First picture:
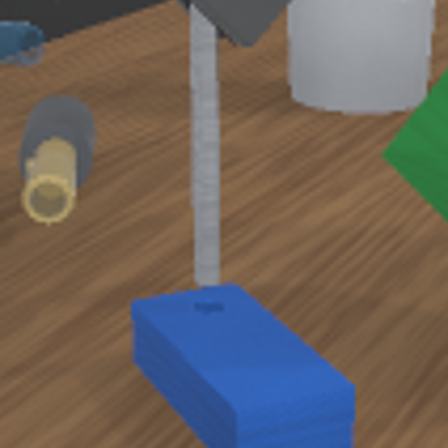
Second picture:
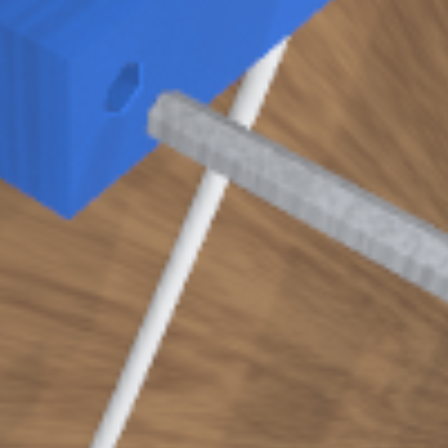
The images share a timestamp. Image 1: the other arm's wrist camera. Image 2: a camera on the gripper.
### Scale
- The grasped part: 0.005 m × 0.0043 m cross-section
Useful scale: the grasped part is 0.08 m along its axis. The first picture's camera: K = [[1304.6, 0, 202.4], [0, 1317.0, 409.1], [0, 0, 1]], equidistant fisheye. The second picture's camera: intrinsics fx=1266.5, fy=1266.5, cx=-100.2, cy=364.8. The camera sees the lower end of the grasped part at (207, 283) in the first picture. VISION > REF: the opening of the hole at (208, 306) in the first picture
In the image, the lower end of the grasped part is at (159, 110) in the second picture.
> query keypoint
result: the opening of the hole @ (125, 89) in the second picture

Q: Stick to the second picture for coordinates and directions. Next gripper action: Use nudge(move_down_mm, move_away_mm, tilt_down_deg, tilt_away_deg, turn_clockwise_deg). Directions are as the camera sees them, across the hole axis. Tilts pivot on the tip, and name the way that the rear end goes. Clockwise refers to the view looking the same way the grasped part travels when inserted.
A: nudge(-0.2, 0.1, 0, 0, 0)
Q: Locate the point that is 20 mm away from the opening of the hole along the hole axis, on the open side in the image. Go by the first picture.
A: (207, 199)
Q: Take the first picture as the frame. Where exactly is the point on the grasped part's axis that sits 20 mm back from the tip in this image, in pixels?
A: (206, 175)
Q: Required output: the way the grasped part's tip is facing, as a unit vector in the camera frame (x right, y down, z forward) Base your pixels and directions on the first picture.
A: [0.01, 0.88, 0.47]
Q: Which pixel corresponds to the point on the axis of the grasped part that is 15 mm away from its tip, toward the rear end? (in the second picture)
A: (292, 183)
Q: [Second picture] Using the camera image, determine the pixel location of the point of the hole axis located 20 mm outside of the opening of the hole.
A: (299, 184)
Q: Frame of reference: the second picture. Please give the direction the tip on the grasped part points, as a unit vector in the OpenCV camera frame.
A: [-0.69, -0.53, 0.49]
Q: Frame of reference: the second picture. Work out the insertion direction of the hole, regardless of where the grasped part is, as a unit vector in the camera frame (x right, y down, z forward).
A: [-0.69, -0.53, 0.49]
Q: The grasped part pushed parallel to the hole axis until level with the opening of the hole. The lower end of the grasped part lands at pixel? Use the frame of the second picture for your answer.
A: (123, 91)
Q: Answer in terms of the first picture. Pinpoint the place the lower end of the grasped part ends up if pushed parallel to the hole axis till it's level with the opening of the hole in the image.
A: (207, 305)
